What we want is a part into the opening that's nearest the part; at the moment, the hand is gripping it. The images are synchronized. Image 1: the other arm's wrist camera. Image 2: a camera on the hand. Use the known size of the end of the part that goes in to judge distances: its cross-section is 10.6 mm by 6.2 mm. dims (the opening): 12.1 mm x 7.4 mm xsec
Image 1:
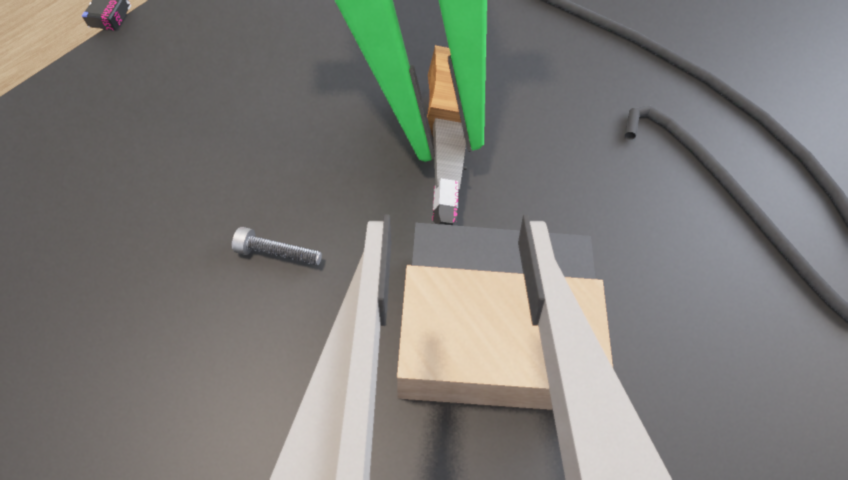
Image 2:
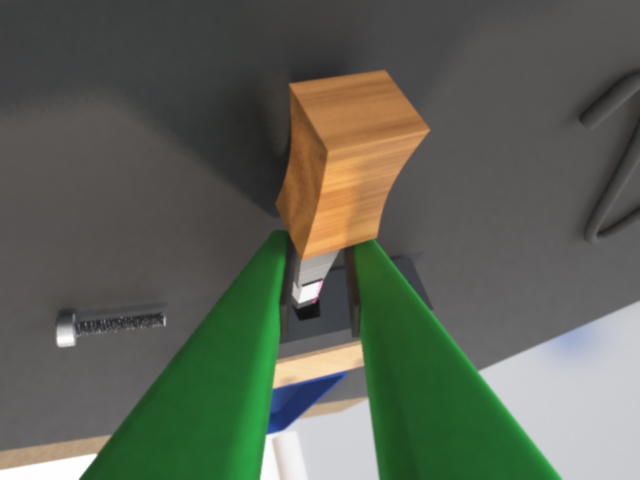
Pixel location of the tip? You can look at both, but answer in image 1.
(445, 224)
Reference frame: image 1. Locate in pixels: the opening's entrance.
(452, 239)
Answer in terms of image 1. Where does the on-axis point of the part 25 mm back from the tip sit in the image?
(448, 176)
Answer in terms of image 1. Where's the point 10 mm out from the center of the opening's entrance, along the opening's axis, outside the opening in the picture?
(453, 219)
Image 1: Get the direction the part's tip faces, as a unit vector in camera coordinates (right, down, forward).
[-0.06, 0.87, -0.49]
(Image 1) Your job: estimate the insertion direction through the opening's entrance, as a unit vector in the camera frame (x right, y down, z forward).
[-0.06, 0.87, -0.49]
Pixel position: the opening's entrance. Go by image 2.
(307, 310)
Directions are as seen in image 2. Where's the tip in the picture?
(302, 301)
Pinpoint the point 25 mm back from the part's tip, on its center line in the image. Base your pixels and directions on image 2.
(311, 271)
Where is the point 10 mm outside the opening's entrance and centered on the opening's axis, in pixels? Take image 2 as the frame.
(310, 299)
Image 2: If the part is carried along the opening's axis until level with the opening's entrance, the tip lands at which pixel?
(299, 309)
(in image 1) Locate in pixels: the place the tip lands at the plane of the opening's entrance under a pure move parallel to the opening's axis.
(445, 240)
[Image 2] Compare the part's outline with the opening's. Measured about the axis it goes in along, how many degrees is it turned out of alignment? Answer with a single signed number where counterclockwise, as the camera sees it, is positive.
+8 degrees
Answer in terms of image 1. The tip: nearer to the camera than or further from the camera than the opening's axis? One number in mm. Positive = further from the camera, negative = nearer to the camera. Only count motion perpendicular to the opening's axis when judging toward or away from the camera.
0.7
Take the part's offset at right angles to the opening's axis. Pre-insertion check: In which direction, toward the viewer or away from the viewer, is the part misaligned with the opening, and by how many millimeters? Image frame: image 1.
Away from the viewer, 0.7 mm
